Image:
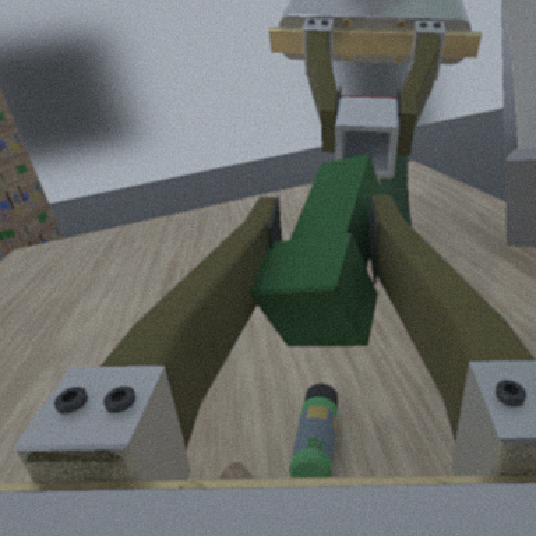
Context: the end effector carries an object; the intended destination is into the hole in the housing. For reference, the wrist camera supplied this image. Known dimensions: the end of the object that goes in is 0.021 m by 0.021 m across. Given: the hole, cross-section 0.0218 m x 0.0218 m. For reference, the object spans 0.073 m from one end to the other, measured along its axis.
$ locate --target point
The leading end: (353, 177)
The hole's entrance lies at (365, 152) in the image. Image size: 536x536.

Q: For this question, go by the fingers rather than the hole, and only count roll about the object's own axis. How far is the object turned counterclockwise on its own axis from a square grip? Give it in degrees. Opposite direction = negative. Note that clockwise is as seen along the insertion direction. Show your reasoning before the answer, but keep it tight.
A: Across its leading end, its midline runs from (332, 181) to (374, 174)
Square in the fingers, that would run from (331, 175) to (375, 180)
So it's rolled about 20° counterclockwise
=> 20
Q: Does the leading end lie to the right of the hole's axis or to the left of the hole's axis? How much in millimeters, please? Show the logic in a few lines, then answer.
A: Leading end at (353, 177), hole at (365, 152)
Gap along the axis ≈ 20.9 mm
Pushed straight in, it lands at (356, 149)
Its miss has a component of 9.8 px left
Scale that way ≈ 2.2 px/mm
Offset = 9.8 / 2.2 = 4.5 mm
=> left, 4.5 mm
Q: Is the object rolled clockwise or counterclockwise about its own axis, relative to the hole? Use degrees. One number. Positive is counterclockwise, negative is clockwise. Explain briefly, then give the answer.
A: Across its leading end, its midline runs from (332, 181) to (374, 174)
Matched to the hole, that would run from (331, 175) to (375, 180)
So it's rolled about 20° counterclockwise
=> 20
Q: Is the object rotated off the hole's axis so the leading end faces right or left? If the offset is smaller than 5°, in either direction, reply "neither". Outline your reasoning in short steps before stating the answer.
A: Leading end at (353, 177)
50 mm back along its center line: (325, 265)
If it were straight, that would be at (344, 268)
The difference has a component of 19.3 px left
At about 2.94 px/mm, that's 19.3 / 2.94 = 6.6 mm
Its rear end leans asin(6.6 / 50) = 8° that way, so its leading end points right
=> right
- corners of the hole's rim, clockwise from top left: (341, 130), (391, 132), (387, 173), (341, 171)
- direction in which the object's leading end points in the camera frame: [0.22, -0.69, 0.69]
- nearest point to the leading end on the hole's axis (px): (363, 181)
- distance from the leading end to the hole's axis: 4.6 mm
